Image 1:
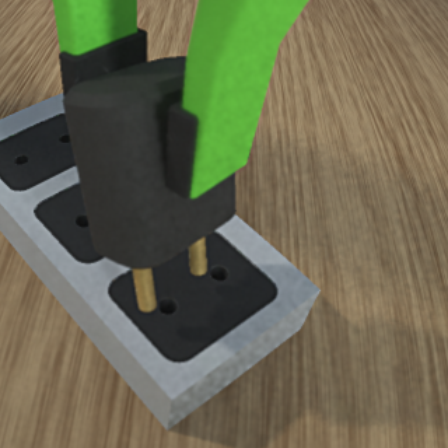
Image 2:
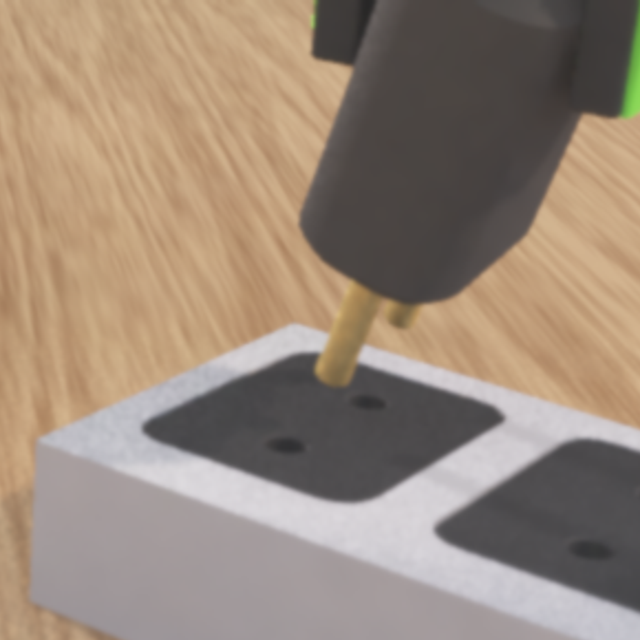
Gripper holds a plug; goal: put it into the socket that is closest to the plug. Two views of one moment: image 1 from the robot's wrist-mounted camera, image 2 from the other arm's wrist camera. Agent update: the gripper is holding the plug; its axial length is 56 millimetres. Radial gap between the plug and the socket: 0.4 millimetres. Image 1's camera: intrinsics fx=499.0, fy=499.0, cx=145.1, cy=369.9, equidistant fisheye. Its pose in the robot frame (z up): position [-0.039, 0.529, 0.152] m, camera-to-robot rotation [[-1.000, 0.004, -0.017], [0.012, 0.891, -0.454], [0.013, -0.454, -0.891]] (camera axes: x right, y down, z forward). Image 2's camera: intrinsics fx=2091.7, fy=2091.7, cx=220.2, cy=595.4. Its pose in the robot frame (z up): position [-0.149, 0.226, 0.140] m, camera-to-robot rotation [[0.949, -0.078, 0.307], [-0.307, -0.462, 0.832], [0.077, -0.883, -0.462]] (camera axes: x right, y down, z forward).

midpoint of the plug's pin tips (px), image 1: (174, 288)
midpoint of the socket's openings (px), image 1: (194, 288)
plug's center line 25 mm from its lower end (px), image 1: (164, 203)
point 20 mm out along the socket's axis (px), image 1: (202, 240)
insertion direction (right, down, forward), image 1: [-0.01, 0.45, 0.89]
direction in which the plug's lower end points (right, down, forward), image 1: [0.12, 0.68, 0.72]
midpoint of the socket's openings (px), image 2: (327, 421)
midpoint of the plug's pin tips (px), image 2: (365, 349)
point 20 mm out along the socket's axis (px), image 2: (344, 266)
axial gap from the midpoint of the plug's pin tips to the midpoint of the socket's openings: 7 mm
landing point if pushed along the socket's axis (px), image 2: (359, 402)
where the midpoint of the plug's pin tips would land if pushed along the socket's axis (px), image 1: (172, 304)

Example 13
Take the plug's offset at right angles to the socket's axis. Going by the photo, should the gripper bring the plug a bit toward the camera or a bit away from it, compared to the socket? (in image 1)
A bit away from the camera, 6 mm.

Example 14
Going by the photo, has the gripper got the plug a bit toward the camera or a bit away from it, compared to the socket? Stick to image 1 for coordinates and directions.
A bit toward the camera, 6 mm.

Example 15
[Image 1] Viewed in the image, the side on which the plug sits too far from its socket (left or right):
Left

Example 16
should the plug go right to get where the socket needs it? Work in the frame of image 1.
yes

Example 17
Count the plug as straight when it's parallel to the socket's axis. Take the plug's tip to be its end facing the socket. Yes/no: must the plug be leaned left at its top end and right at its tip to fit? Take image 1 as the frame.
no

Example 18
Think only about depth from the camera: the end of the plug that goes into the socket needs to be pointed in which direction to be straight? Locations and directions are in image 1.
Away from the camera

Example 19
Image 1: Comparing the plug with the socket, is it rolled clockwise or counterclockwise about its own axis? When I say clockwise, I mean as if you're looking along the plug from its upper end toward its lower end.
counterclockwise

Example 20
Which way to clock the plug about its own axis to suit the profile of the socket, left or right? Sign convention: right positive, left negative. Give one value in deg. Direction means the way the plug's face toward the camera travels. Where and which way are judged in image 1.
-7

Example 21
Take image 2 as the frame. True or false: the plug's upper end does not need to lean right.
true

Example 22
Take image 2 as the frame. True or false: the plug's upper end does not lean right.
false
